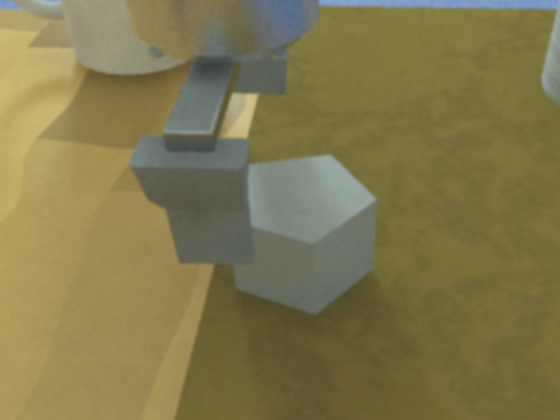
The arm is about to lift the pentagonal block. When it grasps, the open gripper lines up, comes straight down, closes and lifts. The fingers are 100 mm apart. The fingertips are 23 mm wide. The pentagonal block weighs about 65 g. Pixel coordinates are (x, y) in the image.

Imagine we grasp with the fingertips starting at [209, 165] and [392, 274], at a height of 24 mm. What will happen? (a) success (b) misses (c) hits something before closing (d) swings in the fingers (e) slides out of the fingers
a
